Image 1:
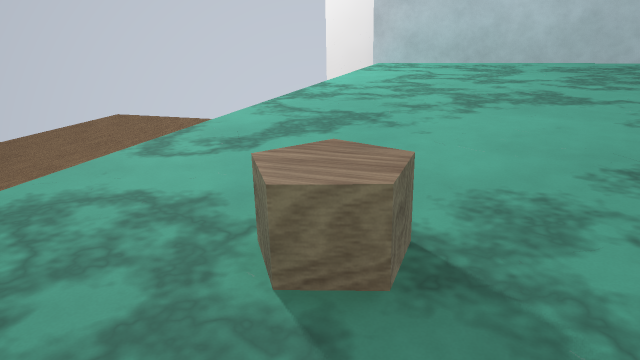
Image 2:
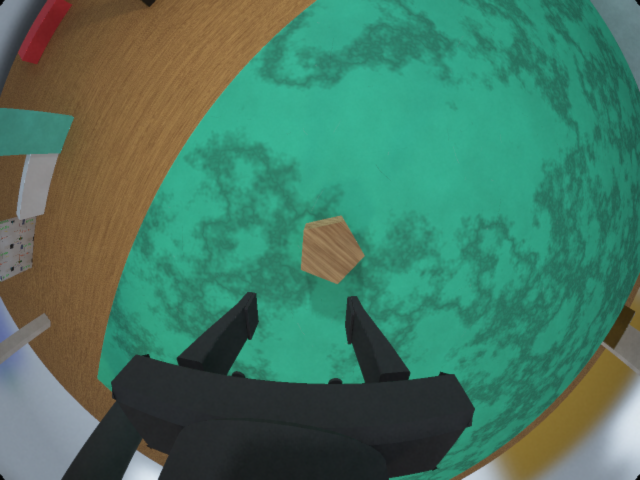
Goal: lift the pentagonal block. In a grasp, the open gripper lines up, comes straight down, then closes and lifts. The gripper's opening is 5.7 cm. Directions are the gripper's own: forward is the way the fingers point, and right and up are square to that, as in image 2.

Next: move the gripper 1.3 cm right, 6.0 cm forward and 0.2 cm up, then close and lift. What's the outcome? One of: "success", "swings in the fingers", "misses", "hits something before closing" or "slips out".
success
